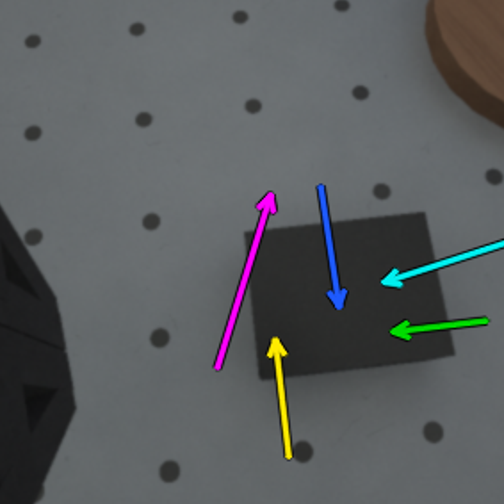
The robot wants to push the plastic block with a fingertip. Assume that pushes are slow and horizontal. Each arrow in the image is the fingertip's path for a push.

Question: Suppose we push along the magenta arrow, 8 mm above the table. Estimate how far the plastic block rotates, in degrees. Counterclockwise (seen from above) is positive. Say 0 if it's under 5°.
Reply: -20

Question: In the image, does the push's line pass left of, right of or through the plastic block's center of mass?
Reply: Left of it

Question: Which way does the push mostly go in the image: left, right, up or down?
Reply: up

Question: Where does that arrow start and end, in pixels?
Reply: From (217, 367) to (270, 195)
